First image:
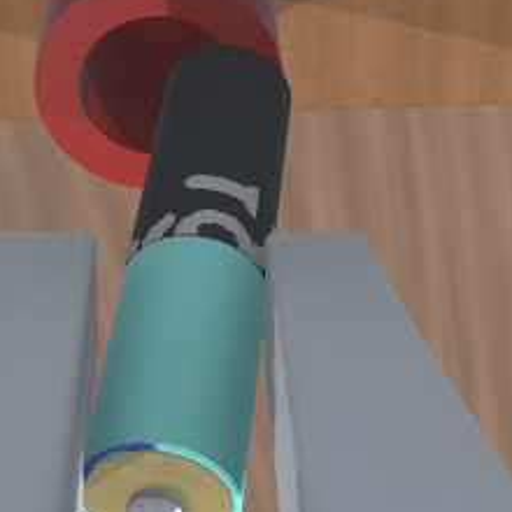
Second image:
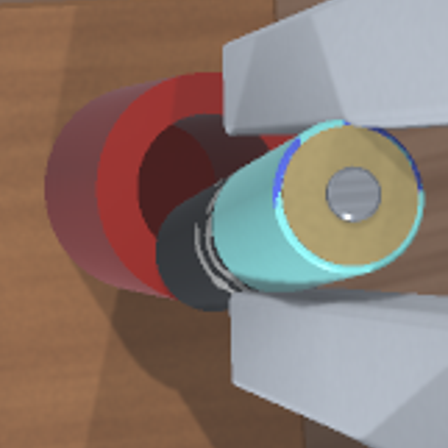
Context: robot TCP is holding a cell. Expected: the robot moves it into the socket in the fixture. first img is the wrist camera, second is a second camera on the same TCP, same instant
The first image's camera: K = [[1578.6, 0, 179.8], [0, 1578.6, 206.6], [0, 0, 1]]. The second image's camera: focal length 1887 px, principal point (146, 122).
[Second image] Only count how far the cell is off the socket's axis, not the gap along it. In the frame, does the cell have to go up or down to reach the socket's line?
It has to go up in the frame.
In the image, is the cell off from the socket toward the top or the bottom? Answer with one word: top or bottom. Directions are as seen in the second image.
bottom
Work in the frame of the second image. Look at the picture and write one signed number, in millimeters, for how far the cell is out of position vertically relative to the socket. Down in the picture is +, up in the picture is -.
+5.9 mm
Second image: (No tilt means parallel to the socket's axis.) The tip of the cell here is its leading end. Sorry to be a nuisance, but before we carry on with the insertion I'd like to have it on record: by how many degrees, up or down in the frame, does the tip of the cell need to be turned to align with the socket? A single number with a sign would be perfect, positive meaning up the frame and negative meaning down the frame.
+7°
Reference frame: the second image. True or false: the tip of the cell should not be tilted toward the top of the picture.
False
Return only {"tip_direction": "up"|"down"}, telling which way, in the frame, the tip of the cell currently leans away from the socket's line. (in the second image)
{"tip_direction": "down"}
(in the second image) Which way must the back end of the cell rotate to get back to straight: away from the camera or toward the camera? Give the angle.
Away from the camera, 5°
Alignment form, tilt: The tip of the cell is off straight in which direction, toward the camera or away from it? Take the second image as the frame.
The tip is off straight by 5° away from the camera.
